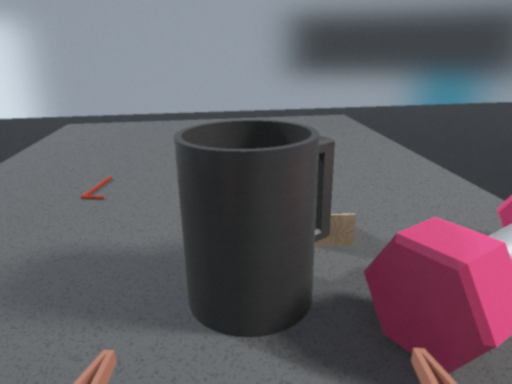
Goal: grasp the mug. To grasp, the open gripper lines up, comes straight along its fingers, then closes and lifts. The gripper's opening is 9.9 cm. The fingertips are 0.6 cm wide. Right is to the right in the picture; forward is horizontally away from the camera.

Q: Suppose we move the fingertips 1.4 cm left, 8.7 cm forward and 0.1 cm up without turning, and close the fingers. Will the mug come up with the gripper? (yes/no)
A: yes

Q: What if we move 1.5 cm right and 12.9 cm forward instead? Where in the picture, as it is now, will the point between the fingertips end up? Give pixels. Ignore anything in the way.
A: [282, 205]

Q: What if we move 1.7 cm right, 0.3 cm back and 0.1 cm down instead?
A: [313, 363]
